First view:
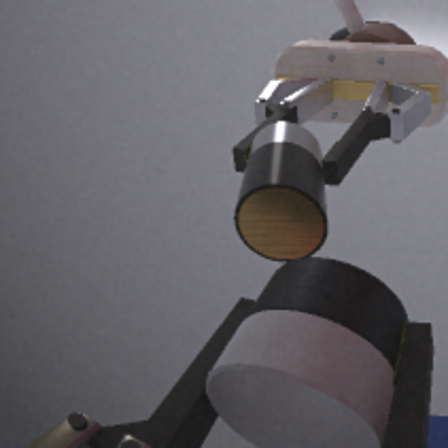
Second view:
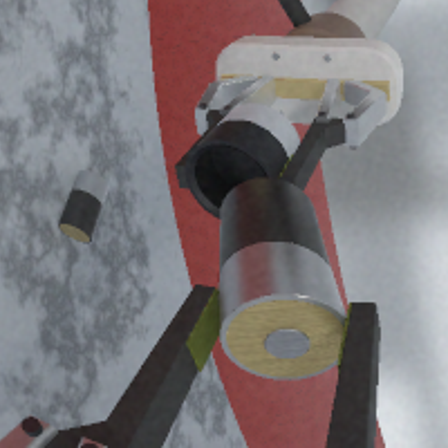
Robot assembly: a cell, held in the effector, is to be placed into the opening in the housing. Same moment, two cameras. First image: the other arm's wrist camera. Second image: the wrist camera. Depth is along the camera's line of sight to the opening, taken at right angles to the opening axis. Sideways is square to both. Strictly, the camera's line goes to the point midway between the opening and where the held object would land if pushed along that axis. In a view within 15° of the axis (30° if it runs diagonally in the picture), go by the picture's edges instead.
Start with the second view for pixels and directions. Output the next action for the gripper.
Tilt the cell's rear end 16° to the left and 11° further from the camera, pivoting on its tip. Move the cell 18.6 mm to the left and 21.8 mm further from the camera. Then slide it straight in.
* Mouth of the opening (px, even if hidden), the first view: (336, 312)
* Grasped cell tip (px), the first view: (281, 225)
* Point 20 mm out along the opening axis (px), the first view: (352, 273)
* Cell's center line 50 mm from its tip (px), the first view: (285, 165)
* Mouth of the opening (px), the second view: (229, 184)
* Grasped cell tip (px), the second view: (268, 217)
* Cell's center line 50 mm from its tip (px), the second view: (281, 313)
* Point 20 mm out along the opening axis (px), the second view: (211, 209)
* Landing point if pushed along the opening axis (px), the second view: (291, 174)
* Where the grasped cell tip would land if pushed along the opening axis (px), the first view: (243, 277)
